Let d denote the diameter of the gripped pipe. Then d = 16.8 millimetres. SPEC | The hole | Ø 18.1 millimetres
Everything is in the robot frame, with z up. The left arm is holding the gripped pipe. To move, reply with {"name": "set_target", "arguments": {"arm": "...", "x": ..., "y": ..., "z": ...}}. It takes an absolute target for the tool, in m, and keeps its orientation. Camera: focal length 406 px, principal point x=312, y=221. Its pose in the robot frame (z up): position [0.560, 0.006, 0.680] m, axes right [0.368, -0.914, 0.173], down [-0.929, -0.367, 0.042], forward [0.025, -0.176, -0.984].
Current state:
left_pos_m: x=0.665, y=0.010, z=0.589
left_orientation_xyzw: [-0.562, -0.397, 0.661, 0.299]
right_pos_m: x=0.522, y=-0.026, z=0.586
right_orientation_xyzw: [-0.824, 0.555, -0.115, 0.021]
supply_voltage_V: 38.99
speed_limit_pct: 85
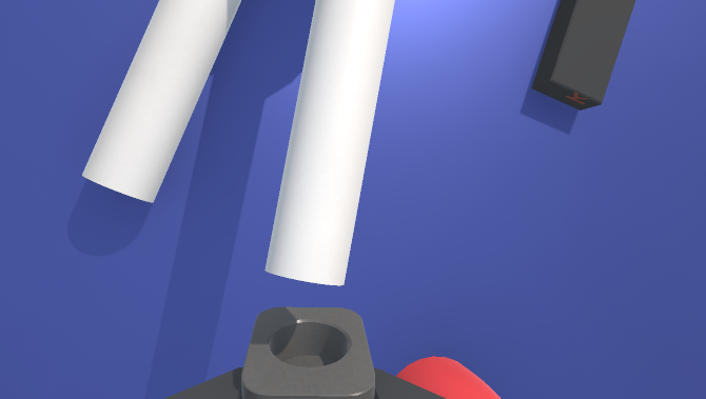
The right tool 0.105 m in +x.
{"name": "set_target", "arguments": {"arm": "right", "x": 0.627, "y": -0.026, "z": 0.586}}
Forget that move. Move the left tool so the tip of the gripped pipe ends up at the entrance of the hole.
{"name": "set_target", "arguments": {"arm": "left", "x": 0.651, "y": 0.002, "z": 0.583}}
